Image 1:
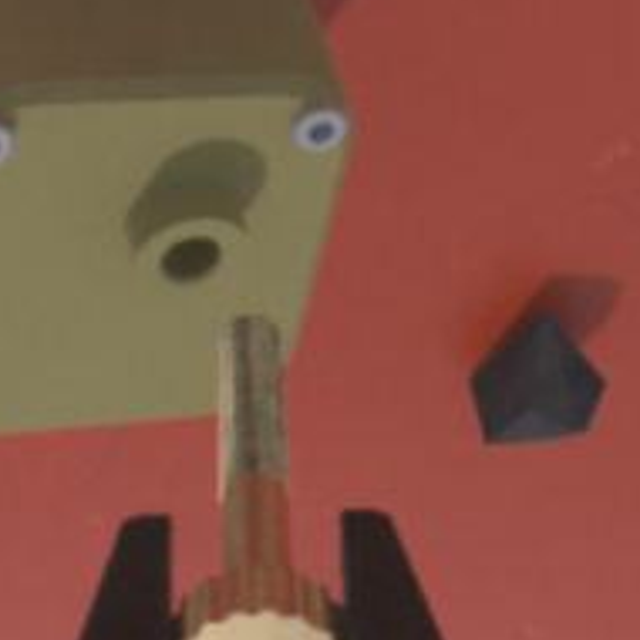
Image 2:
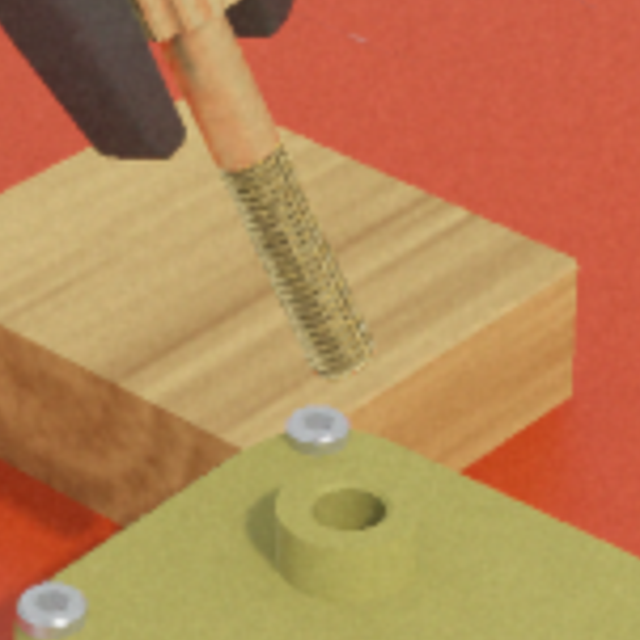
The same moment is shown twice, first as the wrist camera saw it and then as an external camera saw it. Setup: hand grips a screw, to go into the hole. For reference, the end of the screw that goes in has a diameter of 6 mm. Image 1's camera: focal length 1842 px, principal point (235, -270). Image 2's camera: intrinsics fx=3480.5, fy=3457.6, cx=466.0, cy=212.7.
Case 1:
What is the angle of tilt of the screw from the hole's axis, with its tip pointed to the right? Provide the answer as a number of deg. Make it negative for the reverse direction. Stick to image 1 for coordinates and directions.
9
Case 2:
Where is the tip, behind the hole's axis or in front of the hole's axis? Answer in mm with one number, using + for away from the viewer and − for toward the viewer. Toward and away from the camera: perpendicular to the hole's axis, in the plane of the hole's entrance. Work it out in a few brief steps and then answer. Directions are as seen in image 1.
Image 1: tip at (251, 336), hole at (192, 260)
Image 2: tip at (344, 359), hole at (349, 505)
Let g be the gap along the axis, d the offset away from image 1's camera, and s the offset to the right in image 1
s ≈ 3.8 mm
In image 1 it looks 8.4 mm out along the axis: 0.79 g + 0.62 d - 0.01 s = 8.4
In image 2 it looks -0.5 mm across the axis (right is positive): 0.94 d + 0.35 s = -0.5
Solving: g = 12.2 mm, d = -1.9 mm
Answer: -1.9
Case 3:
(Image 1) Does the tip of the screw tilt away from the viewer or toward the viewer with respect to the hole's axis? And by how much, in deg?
19 deg away
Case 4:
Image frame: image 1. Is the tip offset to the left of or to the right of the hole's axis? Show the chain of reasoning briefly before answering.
Tip at (251, 336), hole at (192, 260)
Gap along the axis ≈ 12.3 mm
Pushed straight in, it lands at (224, 238)
Its miss has a component of 36.6 px to the right
Scale that way ≈ 9.68 px/mm
Offset = 36.6 / 9.68 = 3.8 mm
Answer: right
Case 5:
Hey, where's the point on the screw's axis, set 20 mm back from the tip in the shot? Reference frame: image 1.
(254, 477)
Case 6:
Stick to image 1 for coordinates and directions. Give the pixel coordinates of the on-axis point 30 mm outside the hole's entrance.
(257, 521)
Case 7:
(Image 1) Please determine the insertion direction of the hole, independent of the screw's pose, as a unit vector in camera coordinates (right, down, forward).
[-0.22, -0.56, 0.80]
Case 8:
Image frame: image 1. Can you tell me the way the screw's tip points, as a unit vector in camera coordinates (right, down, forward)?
[-0.01, -0.30, 0.95]
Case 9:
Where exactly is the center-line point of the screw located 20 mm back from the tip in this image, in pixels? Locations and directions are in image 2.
(258, 174)
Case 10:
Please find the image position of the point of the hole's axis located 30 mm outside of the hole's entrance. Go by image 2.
(352, 208)
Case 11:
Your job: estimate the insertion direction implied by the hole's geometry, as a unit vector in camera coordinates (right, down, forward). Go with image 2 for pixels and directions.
[-0.03, 0.85, 0.52]
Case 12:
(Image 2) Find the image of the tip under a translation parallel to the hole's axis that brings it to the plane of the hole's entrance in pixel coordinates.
(343, 476)
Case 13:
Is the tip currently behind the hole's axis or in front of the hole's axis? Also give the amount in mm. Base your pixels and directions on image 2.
4.2 mm behind
